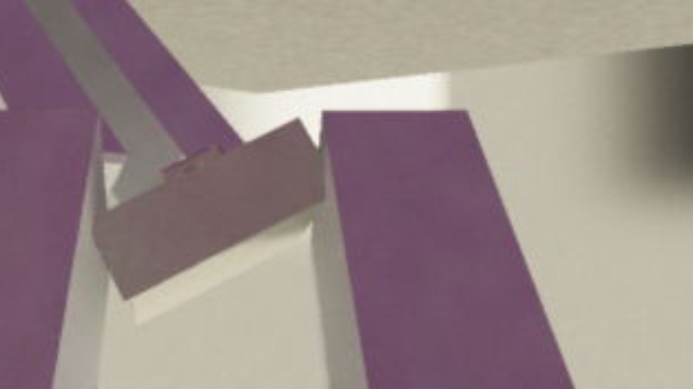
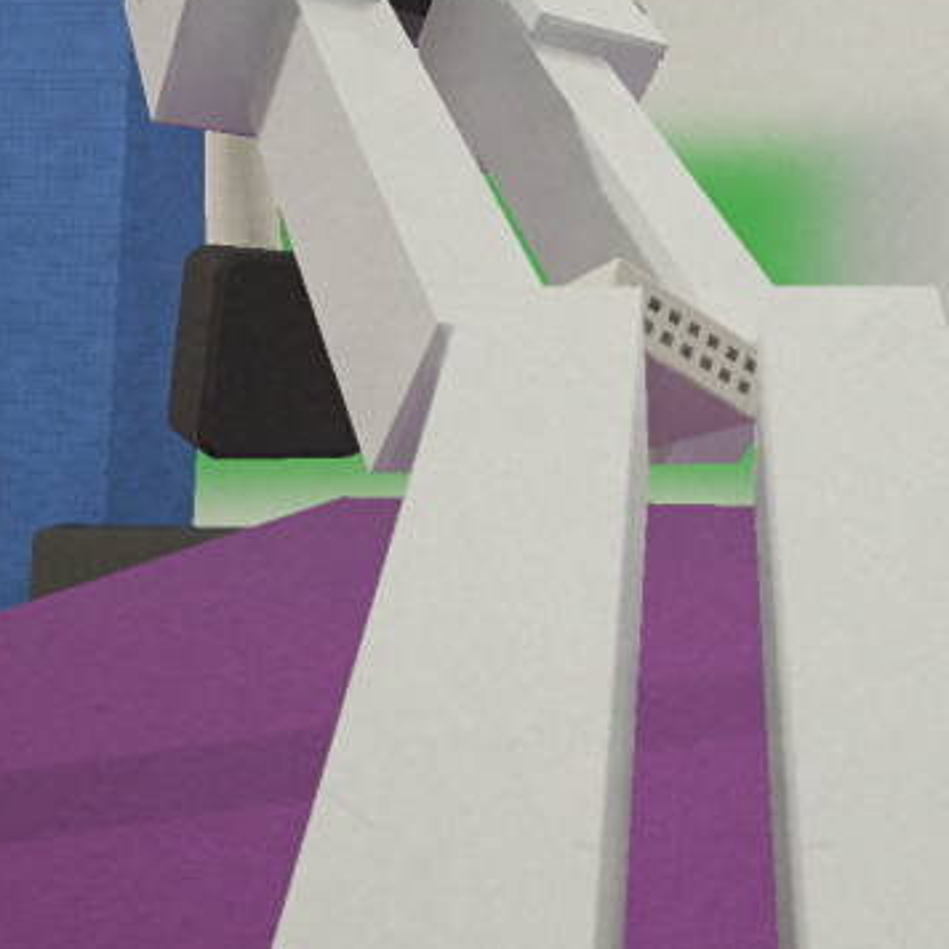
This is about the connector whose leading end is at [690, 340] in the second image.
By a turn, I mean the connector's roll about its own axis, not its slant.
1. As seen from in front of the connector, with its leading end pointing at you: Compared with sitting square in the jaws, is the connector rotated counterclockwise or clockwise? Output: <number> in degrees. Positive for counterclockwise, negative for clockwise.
-28
